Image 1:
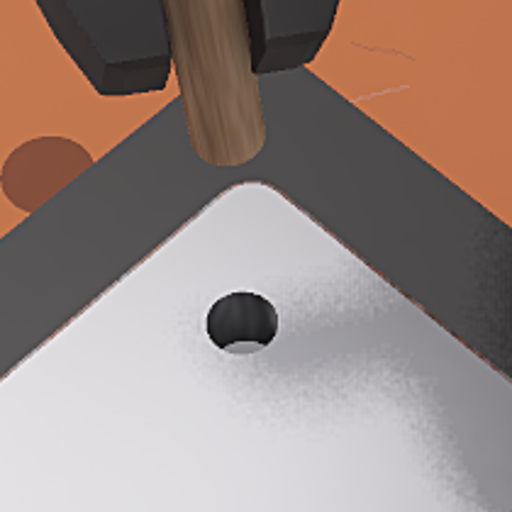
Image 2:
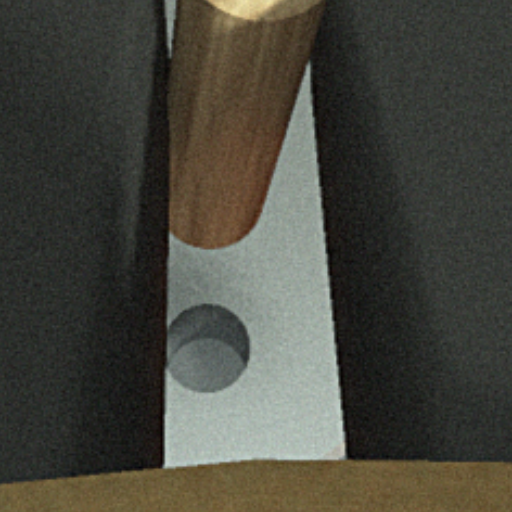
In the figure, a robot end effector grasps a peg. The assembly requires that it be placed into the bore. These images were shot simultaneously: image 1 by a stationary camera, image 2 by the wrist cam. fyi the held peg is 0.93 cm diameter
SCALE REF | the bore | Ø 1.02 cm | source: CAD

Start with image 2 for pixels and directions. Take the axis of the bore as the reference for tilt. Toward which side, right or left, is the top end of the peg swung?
right
